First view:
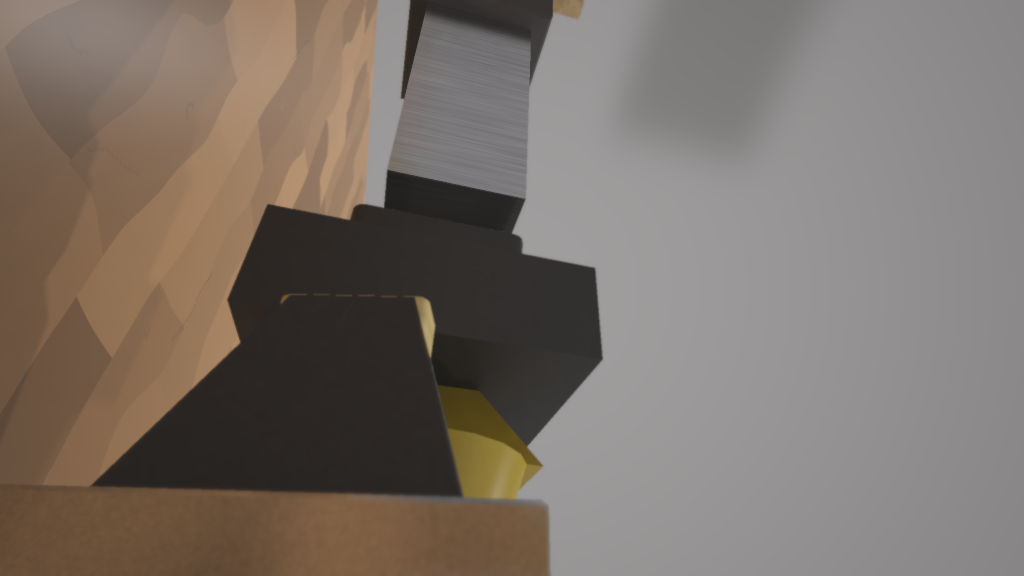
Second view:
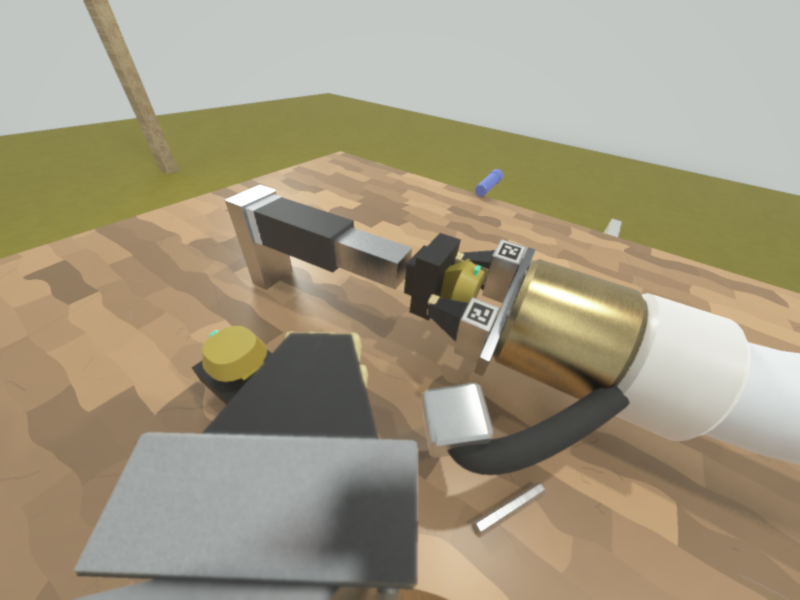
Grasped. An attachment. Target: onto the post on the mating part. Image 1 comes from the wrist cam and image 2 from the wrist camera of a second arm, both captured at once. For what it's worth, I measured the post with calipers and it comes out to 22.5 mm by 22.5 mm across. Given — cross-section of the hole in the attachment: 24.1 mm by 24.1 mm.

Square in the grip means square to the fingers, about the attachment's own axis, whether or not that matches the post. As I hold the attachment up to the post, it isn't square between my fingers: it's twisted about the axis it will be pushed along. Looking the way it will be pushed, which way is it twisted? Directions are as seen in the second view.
Clockwise

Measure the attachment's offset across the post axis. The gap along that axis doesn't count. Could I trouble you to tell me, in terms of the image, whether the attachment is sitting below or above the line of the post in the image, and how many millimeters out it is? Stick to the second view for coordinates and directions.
Above, 2.1 mm

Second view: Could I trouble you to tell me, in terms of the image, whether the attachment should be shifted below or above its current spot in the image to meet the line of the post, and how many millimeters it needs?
Below, 2.1 mm

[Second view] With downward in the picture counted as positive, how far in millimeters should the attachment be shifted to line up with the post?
+2.1 mm

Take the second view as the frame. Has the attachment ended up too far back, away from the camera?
Yes

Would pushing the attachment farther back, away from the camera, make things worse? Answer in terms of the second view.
Yes
